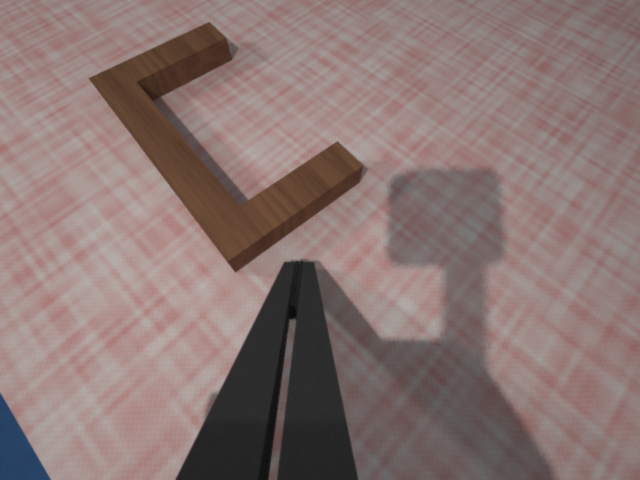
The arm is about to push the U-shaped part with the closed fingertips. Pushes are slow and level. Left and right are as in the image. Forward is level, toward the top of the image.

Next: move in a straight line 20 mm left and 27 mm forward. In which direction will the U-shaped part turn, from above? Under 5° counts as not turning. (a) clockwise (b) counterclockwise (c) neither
c

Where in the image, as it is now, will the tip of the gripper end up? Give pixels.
(263, 219)

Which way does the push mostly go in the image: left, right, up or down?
up

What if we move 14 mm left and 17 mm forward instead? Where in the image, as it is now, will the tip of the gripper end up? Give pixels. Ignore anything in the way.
(273, 235)

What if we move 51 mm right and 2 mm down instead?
(401, 268)
